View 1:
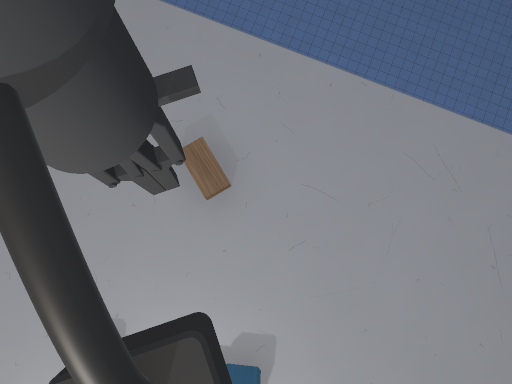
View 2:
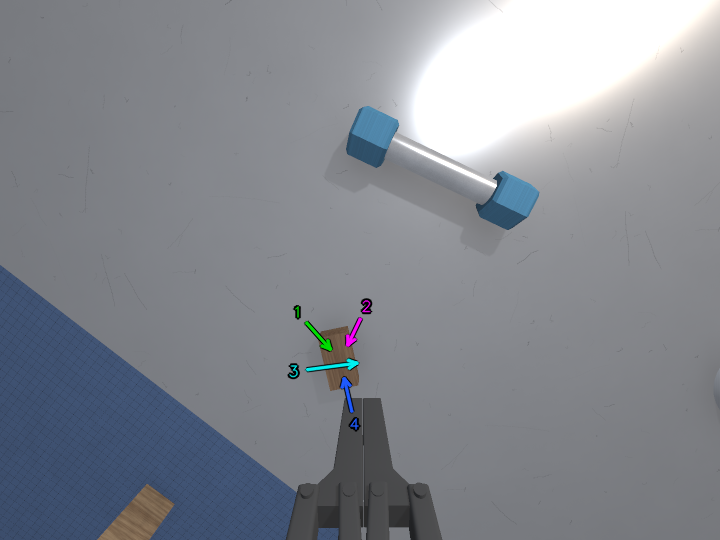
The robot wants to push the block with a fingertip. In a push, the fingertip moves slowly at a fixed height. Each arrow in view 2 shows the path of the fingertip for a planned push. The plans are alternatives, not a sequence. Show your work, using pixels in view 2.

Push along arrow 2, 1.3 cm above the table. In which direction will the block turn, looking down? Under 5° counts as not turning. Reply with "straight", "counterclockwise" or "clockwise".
Center of mass: [339, 357]
Path: [360, 319] to [347, 344]
Looking along the push, its line passes 0.2 cm left of the center of mass.
The fingertip meets that side 53° from head-on, so it slides along it, and the force ends up right of the center of mass.
That turns it counterclockwise.
Answer: counterclockwise

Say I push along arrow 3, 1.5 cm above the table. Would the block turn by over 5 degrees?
Center of mass: [339, 357]
Path: [307, 369] to [356, 363]
Looking along the push, its line passes 0.6 cm right of the center of mass.
Pushing on the right turns it counterclockwise.
Answer: Yes
